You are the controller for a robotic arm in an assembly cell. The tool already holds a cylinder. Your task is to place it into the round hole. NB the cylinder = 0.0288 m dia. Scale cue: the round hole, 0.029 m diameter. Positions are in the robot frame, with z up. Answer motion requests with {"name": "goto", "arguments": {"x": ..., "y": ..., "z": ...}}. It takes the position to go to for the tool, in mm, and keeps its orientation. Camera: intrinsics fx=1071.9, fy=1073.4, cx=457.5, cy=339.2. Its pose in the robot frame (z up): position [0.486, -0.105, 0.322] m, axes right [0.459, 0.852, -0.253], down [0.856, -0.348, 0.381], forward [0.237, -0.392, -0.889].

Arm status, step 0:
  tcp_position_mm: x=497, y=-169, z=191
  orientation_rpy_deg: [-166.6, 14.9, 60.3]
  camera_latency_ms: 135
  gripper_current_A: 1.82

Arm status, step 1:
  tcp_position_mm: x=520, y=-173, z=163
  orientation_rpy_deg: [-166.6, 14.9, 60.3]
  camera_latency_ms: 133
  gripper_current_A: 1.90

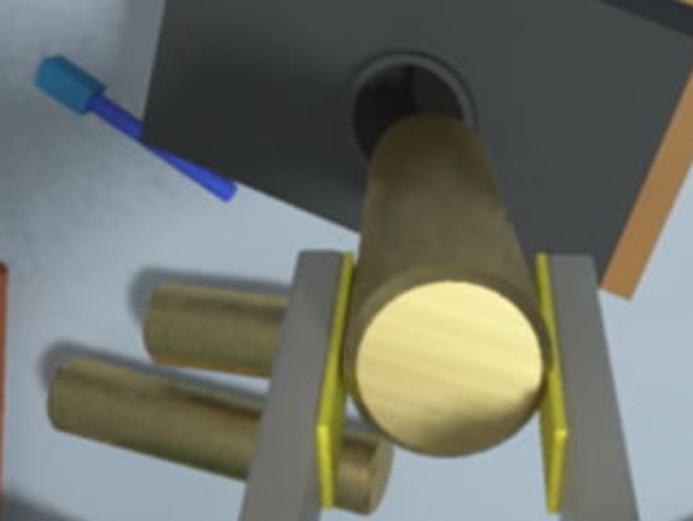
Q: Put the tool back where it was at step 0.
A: {"name": "goto", "arguments": {"x": 497, "y": -169, "z": 191}}

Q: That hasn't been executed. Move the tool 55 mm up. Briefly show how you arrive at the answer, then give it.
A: Now at x=520, y=-173, z=163
Move by x=0, y=0, z=55
x: 520 + 0 = 520
y: -173 + 0 = -173
z: 163 + 55 = 218
Answer: {"name": "goto", "arguments": {"x": 520, "y": -173, "z": 218}}

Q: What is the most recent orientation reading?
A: [-166.6, 14.9, 60.3]

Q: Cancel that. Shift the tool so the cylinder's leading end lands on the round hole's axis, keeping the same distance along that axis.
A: {"name": "goto", "arguments": {"x": 508, "y": -175, "z": 163}}
